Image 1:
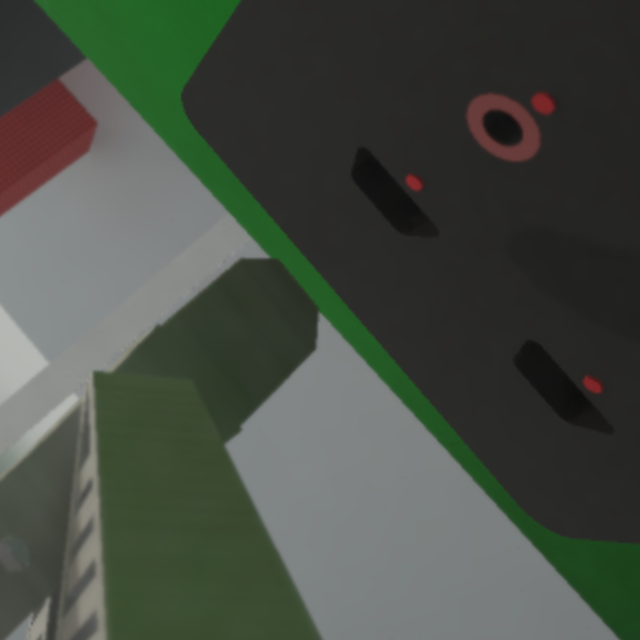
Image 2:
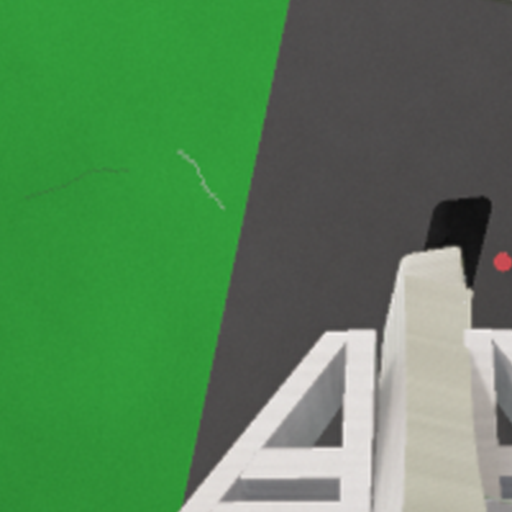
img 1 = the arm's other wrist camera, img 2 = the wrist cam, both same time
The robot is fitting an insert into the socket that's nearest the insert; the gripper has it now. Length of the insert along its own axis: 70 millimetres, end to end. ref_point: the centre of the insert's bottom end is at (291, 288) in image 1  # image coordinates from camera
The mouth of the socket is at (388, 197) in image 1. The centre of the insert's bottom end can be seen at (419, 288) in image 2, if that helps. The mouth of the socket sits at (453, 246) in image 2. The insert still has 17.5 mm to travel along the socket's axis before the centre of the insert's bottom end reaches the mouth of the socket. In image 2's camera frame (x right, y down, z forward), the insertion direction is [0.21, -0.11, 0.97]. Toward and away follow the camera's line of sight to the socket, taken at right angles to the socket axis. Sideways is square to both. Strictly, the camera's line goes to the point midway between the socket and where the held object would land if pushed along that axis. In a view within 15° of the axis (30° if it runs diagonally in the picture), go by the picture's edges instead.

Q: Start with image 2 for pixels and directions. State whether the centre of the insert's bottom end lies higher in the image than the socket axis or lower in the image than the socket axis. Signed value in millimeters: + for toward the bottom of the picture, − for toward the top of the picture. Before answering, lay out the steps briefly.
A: Leading end at (419, 288), socket at (453, 246)
Gap along the axis ≈ 17.5 mm
Pushed straight in, it lands at (452, 247)
Its miss has a component of 0.7 px toward the bottom of the picture
Scale that way ≈ 8.28 px/mm
Offset = 0.7 / 8.28 = 0.1 mm
Answer: 0.1
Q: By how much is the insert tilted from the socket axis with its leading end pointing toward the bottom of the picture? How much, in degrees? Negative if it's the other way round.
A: -2
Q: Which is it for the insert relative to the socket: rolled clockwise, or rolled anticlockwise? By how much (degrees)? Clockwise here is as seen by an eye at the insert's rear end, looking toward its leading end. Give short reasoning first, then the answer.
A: Across its leading end, its midline runs from (404, 285) to (434, 292)
Matched to the socket, that would run from (404, 285) to (434, 292)
So it's rolled about 0°
Answer: 0 deg
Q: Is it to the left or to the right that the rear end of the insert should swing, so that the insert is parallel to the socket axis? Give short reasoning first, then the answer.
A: Leading end at (419, 288)
30 mm back along its center line: (421, 413)
If it were straight, that would be at (332, 399)
The difference has a component of 86.8 px to the right
At about 12.91 px/mm, that's 86.8 / 12.91 = 6.7 mm
Its rear end leans asin(6.7 / 30) = 13° that way, so its leading end points to the left
Answer: left
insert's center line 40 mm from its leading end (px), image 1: (23, 534)
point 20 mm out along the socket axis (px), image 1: (276, 301)
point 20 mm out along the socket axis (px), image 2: (415, 294)
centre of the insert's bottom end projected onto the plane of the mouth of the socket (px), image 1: (388, 198)
